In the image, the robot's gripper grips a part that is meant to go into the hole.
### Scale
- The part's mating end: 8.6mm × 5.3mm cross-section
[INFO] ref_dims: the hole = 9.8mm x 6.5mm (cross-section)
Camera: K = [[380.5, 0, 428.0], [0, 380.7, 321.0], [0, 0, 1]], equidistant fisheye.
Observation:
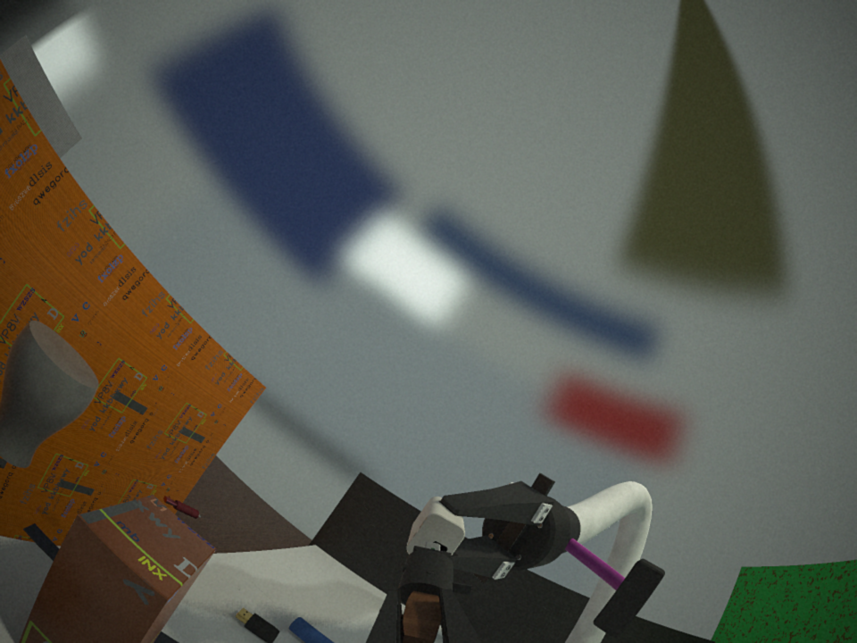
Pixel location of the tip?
x=432, y=545
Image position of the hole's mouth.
x=438, y=548
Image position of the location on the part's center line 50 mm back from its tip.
x=425, y=589
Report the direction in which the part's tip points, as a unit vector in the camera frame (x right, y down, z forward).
[0.07, 0.15, 0.99]
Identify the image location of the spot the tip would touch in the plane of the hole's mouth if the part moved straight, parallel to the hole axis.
x=432, y=543
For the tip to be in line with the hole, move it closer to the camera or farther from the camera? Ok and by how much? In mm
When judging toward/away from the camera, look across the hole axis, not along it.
farther, 3 mm
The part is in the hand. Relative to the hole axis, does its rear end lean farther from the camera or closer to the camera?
farther
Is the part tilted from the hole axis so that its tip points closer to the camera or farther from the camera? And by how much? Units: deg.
closer, 3°
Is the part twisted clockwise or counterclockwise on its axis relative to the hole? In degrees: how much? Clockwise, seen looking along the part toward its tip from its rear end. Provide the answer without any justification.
counterclockwise, 20°
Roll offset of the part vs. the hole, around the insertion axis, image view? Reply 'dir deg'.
ccw 20
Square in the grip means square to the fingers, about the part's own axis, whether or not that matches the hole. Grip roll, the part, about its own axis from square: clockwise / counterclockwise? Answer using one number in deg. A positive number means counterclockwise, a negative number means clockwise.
-14
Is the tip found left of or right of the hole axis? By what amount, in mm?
left, 4 mm
